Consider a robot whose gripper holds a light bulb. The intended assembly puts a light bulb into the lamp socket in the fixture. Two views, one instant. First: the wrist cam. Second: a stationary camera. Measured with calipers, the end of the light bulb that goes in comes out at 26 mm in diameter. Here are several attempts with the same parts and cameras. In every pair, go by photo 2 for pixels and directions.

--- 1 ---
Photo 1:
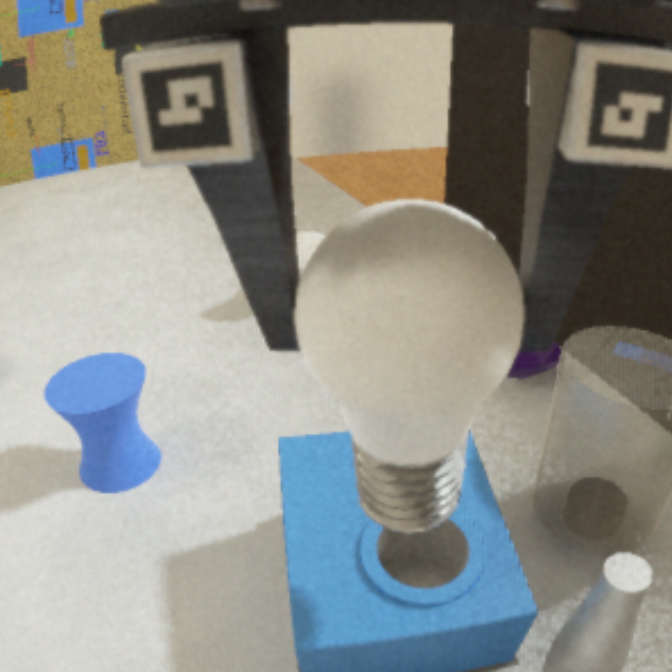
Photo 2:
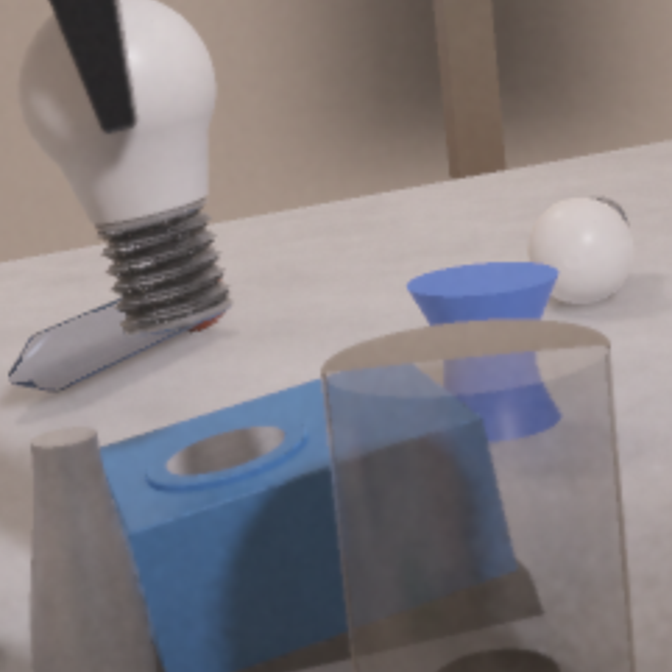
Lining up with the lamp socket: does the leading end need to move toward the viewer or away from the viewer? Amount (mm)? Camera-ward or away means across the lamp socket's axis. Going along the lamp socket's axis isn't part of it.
toward, 6.0 mm

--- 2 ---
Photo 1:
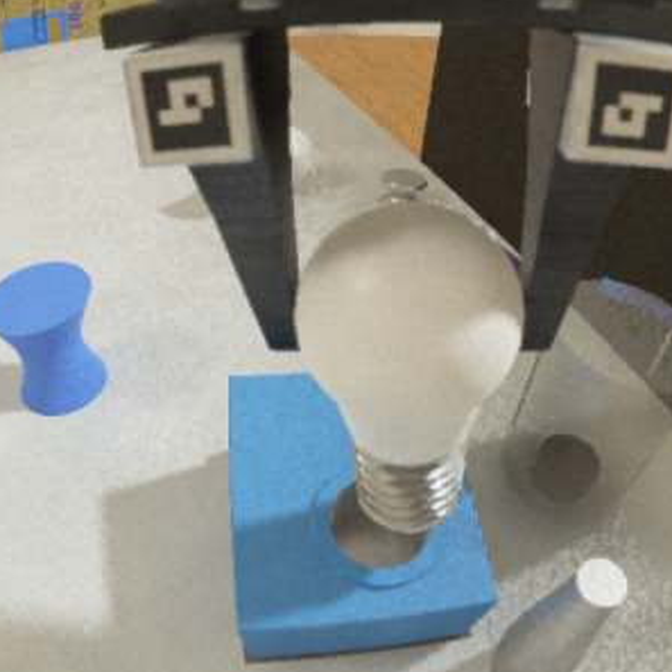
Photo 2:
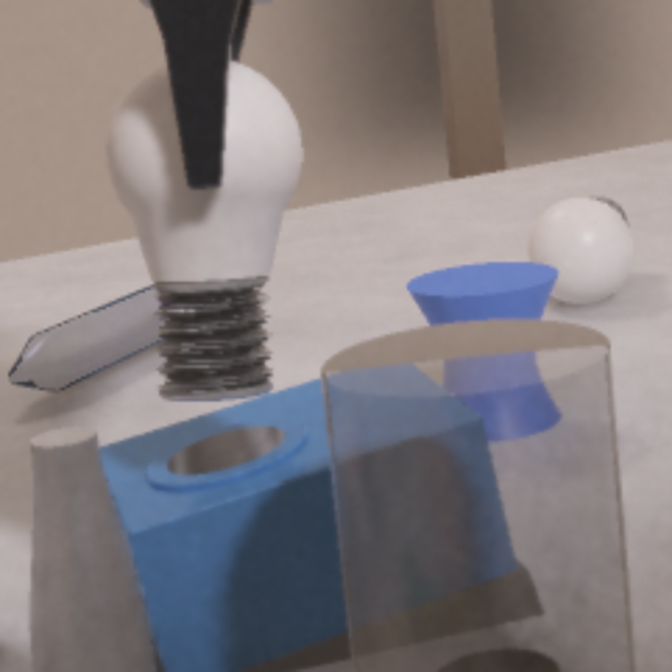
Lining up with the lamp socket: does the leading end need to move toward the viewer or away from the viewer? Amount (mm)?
away, 5.5 mm

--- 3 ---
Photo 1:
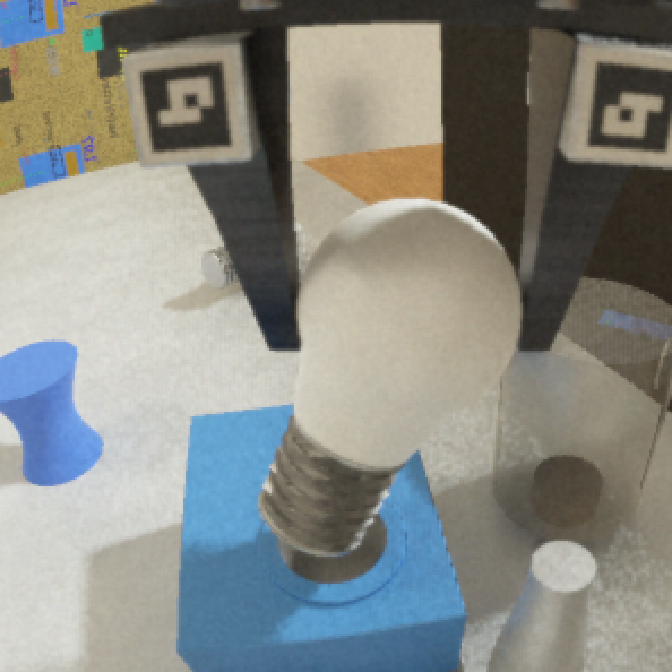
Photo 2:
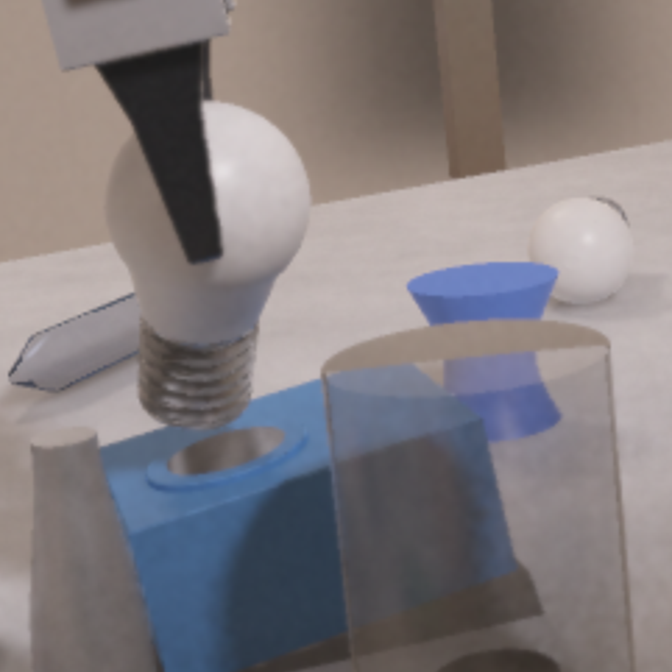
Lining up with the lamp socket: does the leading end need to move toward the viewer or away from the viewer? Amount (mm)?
toward, 3.8 mm

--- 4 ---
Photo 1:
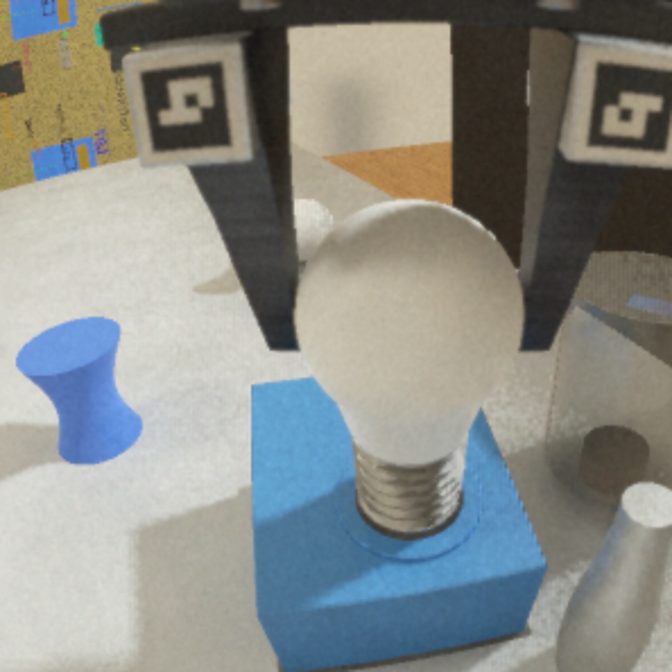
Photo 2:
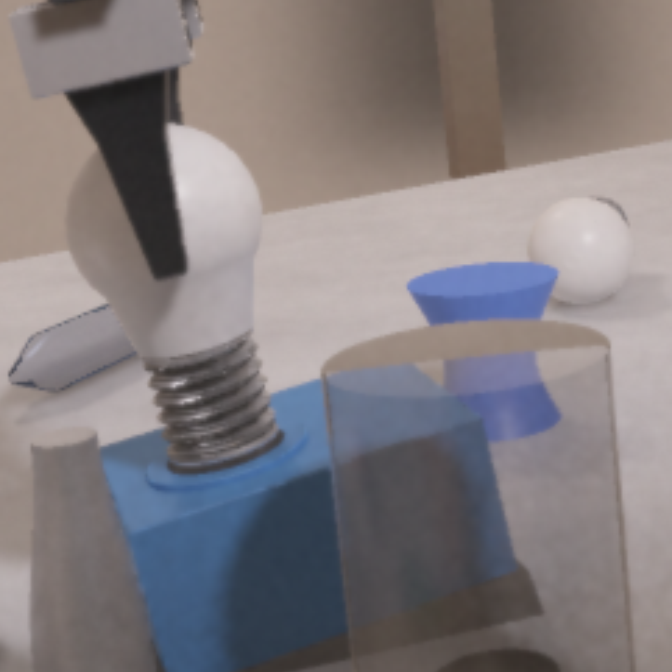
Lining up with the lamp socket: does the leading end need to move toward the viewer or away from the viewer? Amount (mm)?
0.0 mm
